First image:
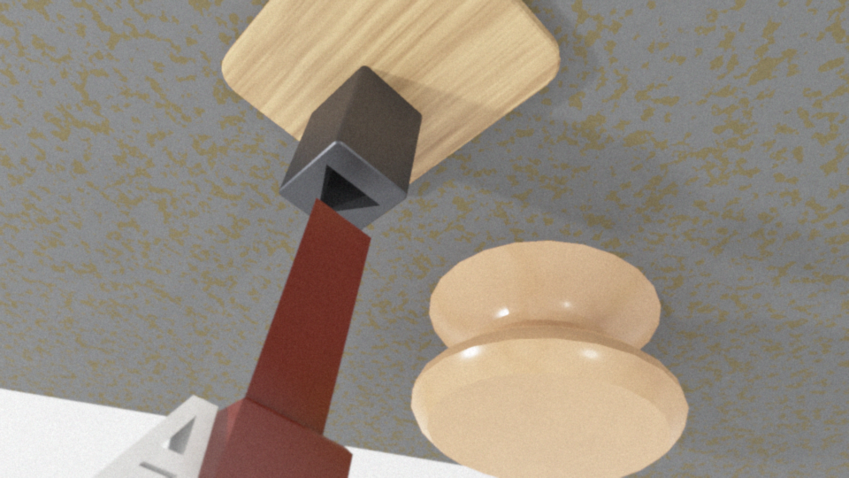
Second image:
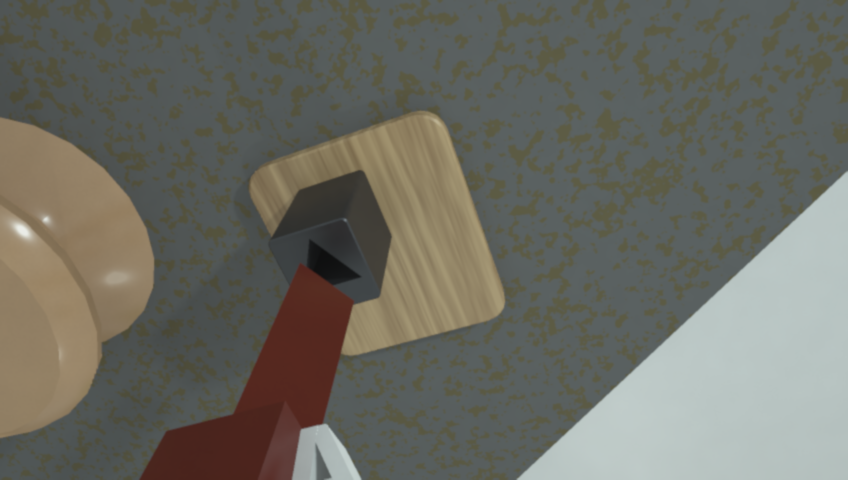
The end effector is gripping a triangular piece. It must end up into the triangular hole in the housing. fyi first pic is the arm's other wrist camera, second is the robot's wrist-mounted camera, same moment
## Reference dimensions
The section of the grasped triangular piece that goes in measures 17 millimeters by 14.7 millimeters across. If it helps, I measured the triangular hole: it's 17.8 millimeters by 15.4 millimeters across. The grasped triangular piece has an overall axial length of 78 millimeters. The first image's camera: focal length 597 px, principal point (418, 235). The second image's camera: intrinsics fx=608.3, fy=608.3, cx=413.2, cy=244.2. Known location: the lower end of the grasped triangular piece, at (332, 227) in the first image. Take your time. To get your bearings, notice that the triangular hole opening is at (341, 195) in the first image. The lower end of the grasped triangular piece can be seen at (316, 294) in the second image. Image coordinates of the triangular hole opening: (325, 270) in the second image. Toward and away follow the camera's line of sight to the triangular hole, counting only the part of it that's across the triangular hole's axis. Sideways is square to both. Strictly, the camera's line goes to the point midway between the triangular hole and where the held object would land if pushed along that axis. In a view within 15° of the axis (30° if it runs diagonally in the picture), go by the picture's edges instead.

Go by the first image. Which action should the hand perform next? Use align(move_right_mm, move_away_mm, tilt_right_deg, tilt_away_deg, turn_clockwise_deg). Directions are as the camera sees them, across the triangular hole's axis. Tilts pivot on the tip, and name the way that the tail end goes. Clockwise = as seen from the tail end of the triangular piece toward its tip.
align(-0.1, 0.1, 0, 0, 0)
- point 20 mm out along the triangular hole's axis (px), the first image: (323, 252)
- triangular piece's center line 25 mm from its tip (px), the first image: (305, 310)
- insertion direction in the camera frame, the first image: [0.12, -0.71, 0.69]
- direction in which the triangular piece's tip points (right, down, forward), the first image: [0.12, -0.71, 0.69]
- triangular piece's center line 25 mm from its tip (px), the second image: (293, 356)
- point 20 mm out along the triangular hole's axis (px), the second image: (309, 312)
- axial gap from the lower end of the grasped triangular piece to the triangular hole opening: 11.7 mm
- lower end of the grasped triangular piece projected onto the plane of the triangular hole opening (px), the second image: (325, 270)
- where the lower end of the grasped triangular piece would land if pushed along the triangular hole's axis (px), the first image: (342, 195)
